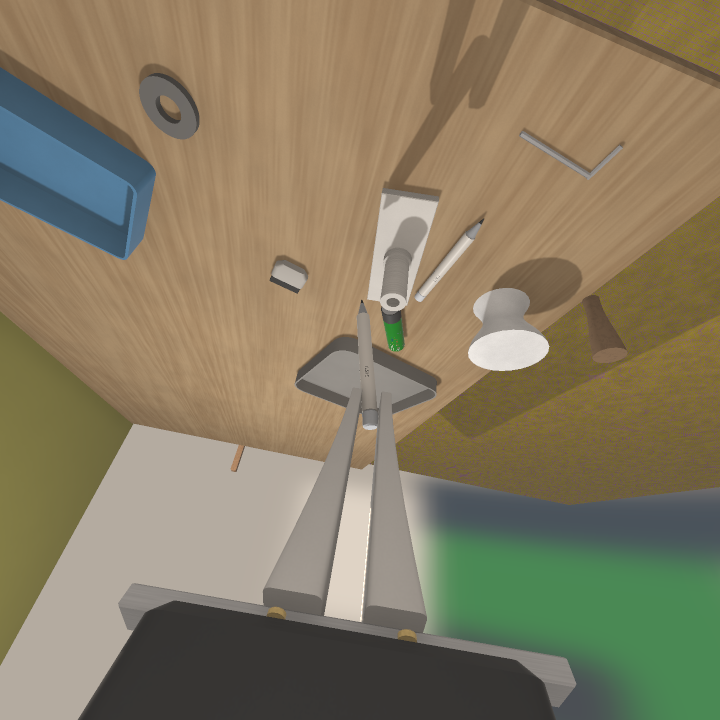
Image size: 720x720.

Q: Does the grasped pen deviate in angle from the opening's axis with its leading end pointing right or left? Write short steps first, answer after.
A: Leading end at (361, 300)
50 mm back along its center line: (365, 353)
If it were straight, that would be at (352, 353)
The difference has a component of 13.3 px right
At about 1.42 px/mm, that's 13.3 / 1.42 = 9.4 mm
Its rear end leans asin(9.4 / 50) = 11° that way, so its leading end points left
Answer: Left
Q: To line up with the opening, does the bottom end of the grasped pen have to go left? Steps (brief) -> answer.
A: Leading end at (361, 300), opening at (393, 302)
Gap along the axis ≈ 8.8 mm
Pushed straight in, it lands at (363, 292)
Its miss has a component of 30.9 px left
Scale that way ≈ 1.23 px/mm
Offset = 30.9 / 1.23 = 25.1 mm
Answer: No
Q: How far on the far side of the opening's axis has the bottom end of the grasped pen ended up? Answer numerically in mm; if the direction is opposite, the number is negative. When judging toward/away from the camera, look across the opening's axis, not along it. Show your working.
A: Leading end at (361, 300), opening at (393, 302)
Gap along the axis ≈ 8.8 mm
Pushed straight in, it lands at (363, 292)
Its miss has a component of 6.4 px towards the camera
Scale that way ≈ 0.85 px/mm
Offset = 6.4 / 0.85 = 7.5 mm
Answer: -7.5
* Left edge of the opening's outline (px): (386, 301)
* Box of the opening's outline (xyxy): [386, 297, 399, 307]
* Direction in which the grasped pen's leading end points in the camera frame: [-0.05, -0.84, 0.54]
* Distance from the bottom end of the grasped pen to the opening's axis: 26.2 mm
